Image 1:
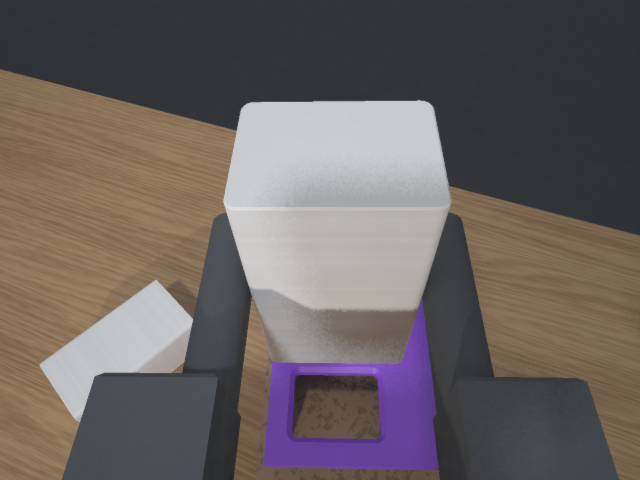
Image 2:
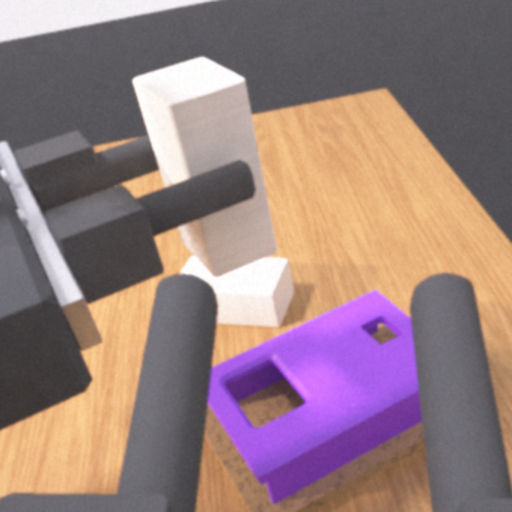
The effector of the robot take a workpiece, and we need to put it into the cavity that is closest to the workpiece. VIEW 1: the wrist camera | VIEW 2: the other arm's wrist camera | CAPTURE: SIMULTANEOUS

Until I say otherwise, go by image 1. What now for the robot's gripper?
It's lined up and straight, so guide it straight in.
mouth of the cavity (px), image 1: (336, 402)
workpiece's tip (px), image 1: (336, 318)
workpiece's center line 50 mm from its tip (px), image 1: (336, 199)
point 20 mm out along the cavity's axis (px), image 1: (336, 386)
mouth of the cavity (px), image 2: (263, 388)
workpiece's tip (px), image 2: (227, 245)
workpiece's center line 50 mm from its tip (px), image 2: (196, 117)
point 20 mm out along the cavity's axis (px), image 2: (255, 356)
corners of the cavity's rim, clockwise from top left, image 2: (221, 378), (271, 354), (308, 398), (254, 426)
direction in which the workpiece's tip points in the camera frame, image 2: [0.15, 0.77, 0.62]
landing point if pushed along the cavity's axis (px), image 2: (263, 388)
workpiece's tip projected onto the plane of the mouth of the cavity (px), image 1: (336, 402)
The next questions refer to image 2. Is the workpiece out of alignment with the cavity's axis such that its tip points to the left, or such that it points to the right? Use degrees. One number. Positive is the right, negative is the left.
0
